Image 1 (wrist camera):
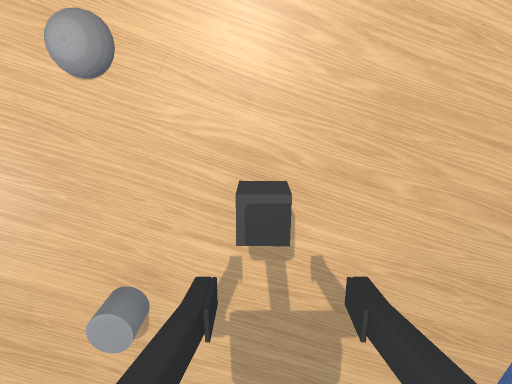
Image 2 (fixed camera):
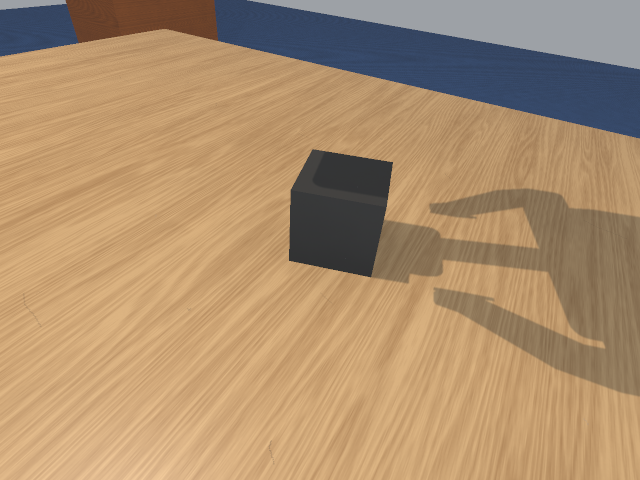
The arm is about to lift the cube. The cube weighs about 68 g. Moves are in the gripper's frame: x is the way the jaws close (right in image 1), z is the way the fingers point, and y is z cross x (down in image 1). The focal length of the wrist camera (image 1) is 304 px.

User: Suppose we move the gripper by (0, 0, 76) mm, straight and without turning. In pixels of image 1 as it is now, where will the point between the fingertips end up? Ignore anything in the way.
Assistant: (273, 225)

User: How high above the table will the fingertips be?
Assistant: 66 mm

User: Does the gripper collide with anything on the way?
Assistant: No

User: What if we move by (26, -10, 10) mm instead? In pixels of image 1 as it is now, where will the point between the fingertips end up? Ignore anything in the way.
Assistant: (336, 258)

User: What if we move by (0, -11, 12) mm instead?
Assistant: (279, 256)

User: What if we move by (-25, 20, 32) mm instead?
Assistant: (232, 288)

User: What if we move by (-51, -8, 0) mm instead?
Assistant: (165, 273)
